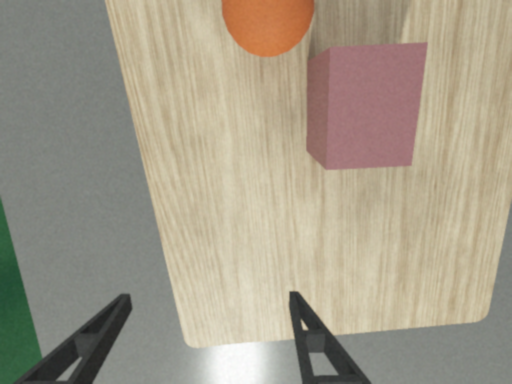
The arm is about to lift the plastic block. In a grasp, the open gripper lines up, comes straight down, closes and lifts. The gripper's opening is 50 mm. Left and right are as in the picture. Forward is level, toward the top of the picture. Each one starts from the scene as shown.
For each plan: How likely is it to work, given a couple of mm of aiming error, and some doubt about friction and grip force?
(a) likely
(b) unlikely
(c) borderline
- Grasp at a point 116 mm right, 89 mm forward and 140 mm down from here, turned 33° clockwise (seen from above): b
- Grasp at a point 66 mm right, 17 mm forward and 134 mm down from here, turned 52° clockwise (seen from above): b
